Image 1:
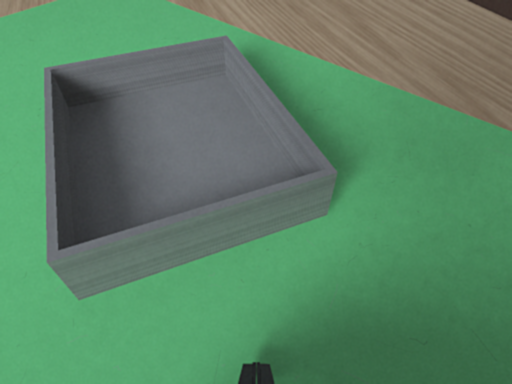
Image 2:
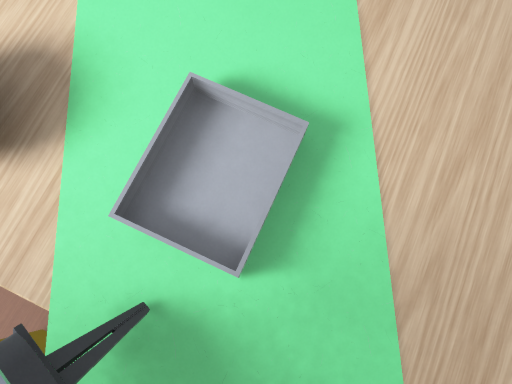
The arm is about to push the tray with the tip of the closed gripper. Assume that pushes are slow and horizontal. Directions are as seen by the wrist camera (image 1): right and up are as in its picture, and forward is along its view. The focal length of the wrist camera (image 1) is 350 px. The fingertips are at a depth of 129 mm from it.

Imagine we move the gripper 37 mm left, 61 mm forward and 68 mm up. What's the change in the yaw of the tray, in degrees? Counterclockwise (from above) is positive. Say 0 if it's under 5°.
0

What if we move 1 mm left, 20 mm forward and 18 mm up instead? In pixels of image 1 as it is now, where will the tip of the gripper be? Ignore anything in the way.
[253, 304]

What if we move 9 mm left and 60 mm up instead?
[232, 208]
